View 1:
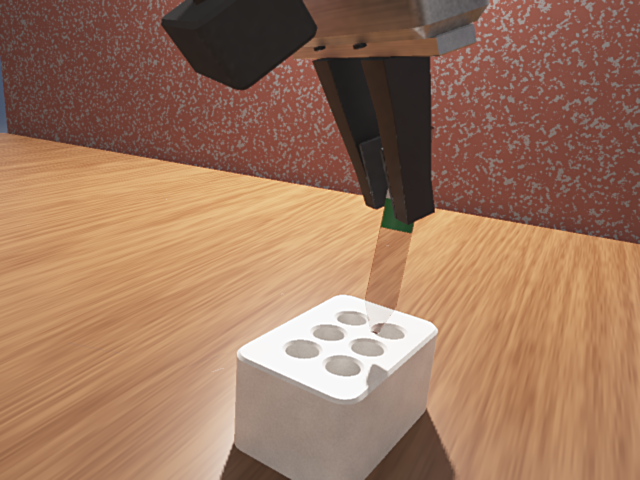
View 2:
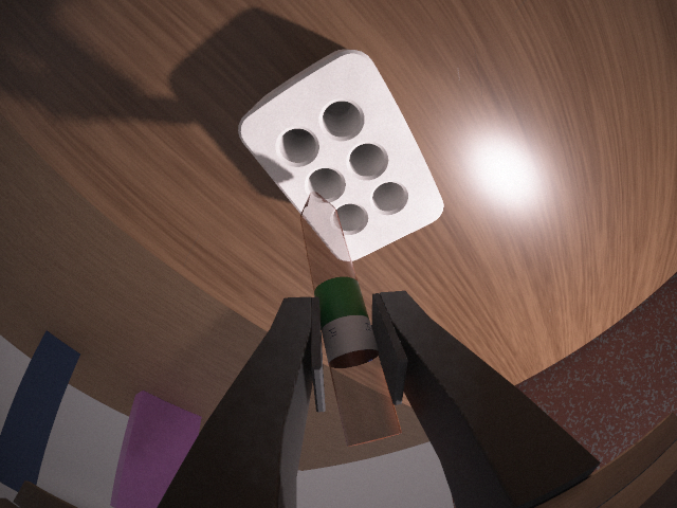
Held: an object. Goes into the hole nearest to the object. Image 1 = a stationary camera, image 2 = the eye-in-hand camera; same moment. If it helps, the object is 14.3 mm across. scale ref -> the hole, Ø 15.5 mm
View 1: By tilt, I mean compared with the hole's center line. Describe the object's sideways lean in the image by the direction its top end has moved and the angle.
Right, 6°

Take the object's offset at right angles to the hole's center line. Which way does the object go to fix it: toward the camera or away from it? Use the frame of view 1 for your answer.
Away from the camera, 4 mm.

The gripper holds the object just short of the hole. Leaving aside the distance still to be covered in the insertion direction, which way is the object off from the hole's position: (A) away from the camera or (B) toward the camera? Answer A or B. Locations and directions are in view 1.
B

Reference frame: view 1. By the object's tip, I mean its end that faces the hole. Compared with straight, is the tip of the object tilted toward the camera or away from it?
The tip is tilted 14° toward the camera.

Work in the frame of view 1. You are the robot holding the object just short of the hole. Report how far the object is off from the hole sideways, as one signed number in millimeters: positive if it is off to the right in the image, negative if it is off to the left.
+2 mm

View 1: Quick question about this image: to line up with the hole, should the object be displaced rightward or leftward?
It should be displaced leftward.
